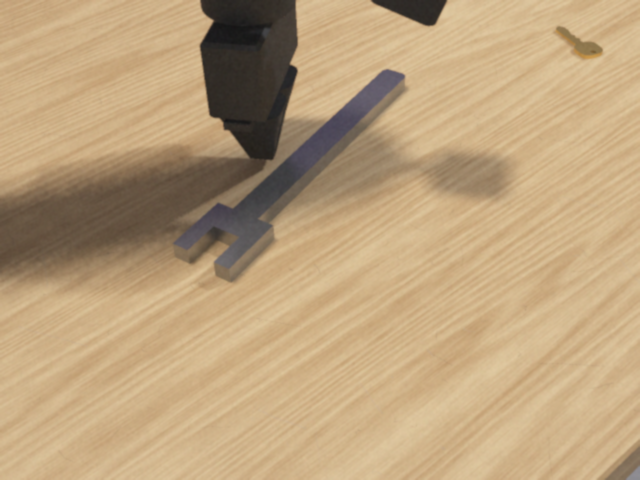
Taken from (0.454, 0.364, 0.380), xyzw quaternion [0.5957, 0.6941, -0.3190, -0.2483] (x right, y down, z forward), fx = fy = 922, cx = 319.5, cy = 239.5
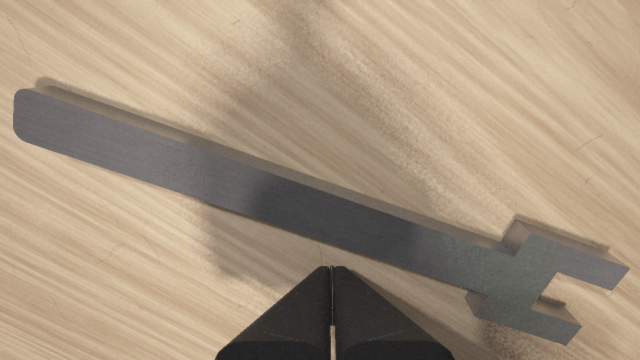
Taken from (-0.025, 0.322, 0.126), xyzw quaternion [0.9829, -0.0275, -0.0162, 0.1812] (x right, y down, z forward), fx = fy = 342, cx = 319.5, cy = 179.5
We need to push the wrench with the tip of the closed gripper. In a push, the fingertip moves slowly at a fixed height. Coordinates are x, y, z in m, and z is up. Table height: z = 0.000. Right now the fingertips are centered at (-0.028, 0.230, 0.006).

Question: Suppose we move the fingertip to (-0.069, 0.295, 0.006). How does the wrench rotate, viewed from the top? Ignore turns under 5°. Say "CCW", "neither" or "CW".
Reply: CW

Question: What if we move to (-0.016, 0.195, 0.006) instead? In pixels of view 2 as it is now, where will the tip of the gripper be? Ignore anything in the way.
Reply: (360, 344)
